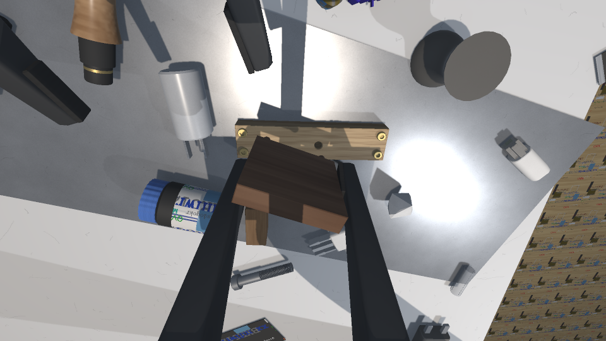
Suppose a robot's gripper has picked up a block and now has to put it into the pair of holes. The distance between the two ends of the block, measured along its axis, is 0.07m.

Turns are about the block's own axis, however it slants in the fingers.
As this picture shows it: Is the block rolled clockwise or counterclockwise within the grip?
clockwise
